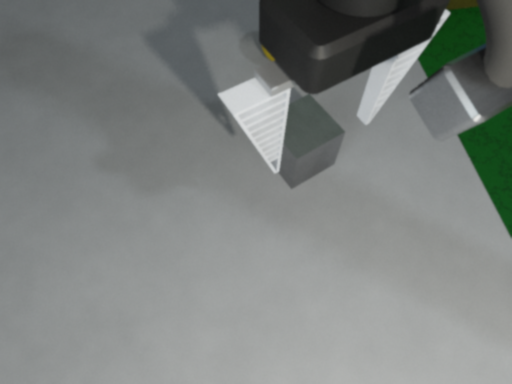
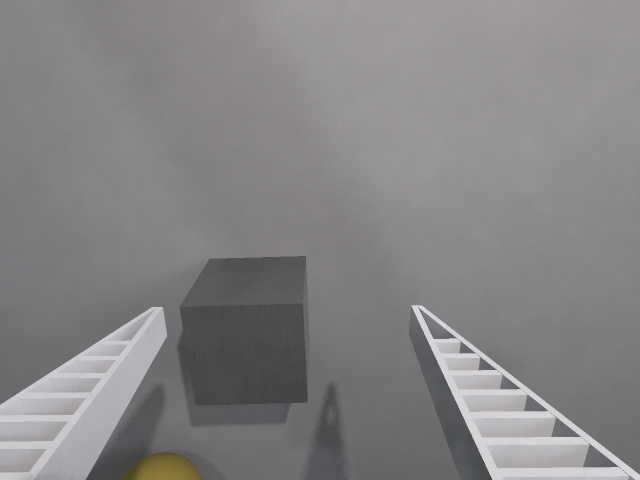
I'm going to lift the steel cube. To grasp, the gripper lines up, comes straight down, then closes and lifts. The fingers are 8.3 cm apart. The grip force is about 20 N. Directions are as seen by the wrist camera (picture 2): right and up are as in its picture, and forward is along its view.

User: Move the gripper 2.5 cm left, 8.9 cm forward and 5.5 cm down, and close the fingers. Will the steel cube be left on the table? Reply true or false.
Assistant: true

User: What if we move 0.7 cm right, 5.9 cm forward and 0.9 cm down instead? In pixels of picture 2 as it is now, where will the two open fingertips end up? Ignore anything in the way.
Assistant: (225, 316) and (398, 315)

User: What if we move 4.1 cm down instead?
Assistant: (165, 444) and (410, 442)
